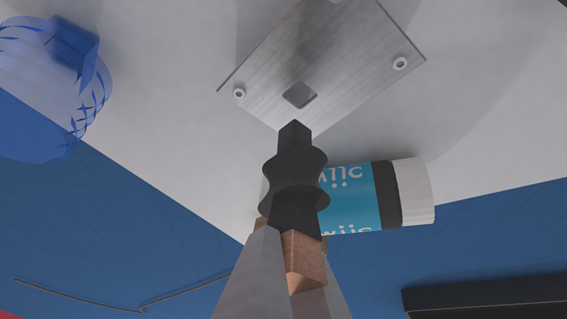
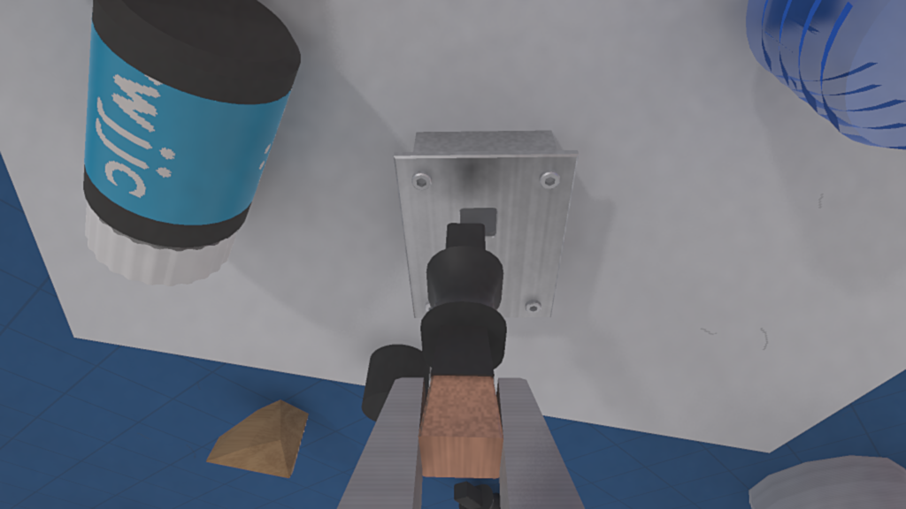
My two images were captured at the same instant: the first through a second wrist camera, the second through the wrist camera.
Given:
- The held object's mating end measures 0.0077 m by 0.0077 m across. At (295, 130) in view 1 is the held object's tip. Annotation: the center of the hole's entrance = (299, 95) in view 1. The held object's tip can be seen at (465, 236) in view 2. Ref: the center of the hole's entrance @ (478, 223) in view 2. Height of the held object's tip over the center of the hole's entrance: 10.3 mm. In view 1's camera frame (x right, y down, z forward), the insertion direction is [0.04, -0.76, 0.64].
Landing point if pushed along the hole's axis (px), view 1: (295, 108)
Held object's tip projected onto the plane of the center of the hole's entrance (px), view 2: (465, 206)

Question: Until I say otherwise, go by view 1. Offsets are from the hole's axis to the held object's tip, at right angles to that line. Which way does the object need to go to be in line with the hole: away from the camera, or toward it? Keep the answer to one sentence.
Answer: It needs to go toward the camera.

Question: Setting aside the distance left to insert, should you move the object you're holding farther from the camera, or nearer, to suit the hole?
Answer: Nearer
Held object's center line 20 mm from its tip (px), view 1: (293, 183)
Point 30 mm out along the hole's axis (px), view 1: (297, 169)
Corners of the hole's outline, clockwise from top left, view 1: (281, 96), (299, 80), (318, 95), (300, 110)
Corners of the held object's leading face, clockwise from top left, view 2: (446, 222), (485, 222), (484, 251), (447, 250)

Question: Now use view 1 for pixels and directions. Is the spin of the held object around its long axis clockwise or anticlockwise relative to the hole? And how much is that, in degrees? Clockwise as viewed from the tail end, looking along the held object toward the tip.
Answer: 1° clockwise

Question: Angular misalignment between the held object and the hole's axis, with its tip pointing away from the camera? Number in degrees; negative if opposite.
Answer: -1
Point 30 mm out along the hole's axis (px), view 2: (481, 325)

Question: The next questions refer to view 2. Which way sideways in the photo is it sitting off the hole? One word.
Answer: left
